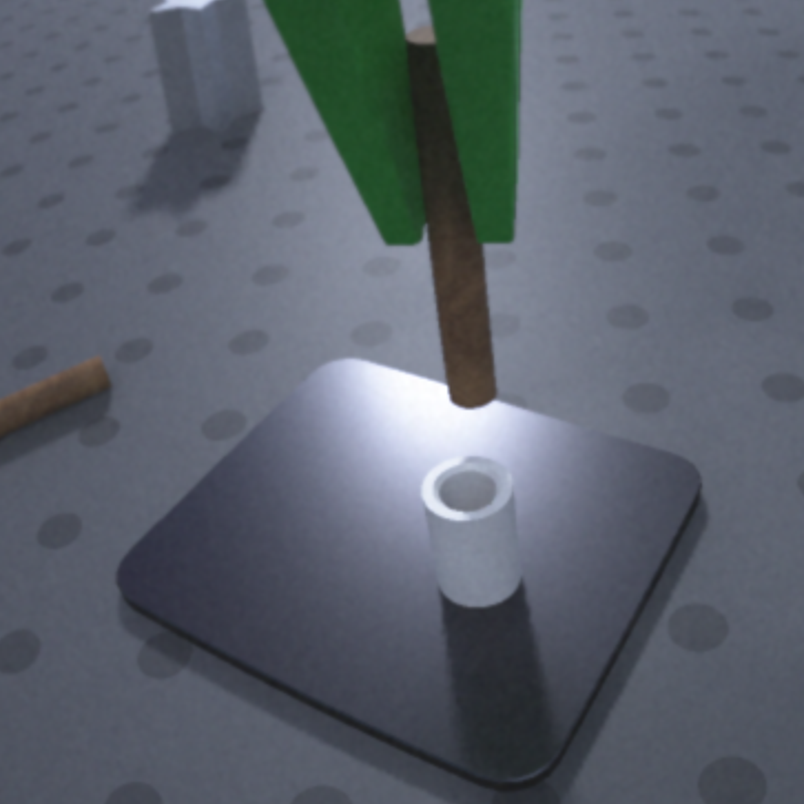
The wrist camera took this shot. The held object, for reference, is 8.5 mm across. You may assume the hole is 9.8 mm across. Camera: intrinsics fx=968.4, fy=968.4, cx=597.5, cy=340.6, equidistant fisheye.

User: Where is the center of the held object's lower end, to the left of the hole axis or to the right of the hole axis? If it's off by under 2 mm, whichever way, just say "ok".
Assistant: right

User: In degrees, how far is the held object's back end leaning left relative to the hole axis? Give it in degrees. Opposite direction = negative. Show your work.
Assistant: Lower end at (472, 393)
50 mm back along its center line: (444, 126)
If it were straight, that would be at (446, 125)
The difference has a component of 2.6 px left
At about 6.87 px/mm, that's 2.6 / 6.87 = 0.4 mm
Its back end leans asin(0.4 / 50) = 0° that way
Answer: 0

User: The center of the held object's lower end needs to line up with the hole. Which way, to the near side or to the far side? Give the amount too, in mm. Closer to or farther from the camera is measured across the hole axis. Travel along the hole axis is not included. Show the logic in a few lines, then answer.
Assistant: Lower end at (472, 393), hole at (467, 487)
Gap along the axis ≈ 7.2 mm
Pushed straight in, it lands at (476, 424)
Its miss has a component of 60.8 px to the far side
Scale that way ≈ 3.92 px/mm
Offset = 60.8 / 3.92 = 15.5 mm
Answer: near side, 15.5 mm
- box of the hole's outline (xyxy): [438, 466, 496, 508]
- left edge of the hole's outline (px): (438, 490)
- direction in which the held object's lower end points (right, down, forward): [0.01, 0.80, 0.59]
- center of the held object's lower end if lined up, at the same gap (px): (463, 455)
